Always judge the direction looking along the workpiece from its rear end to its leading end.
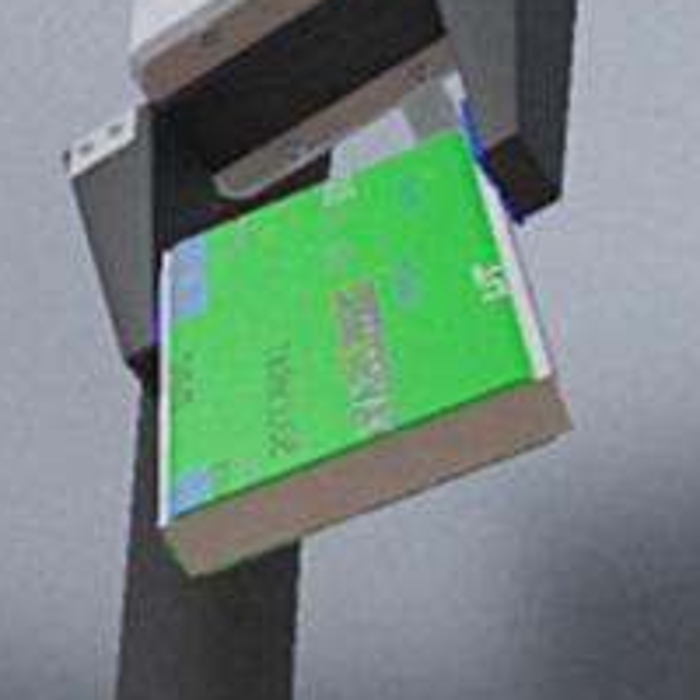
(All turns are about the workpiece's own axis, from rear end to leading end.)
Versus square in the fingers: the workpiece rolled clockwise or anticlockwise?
Anticlockwise

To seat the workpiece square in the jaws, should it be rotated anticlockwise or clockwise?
Clockwise
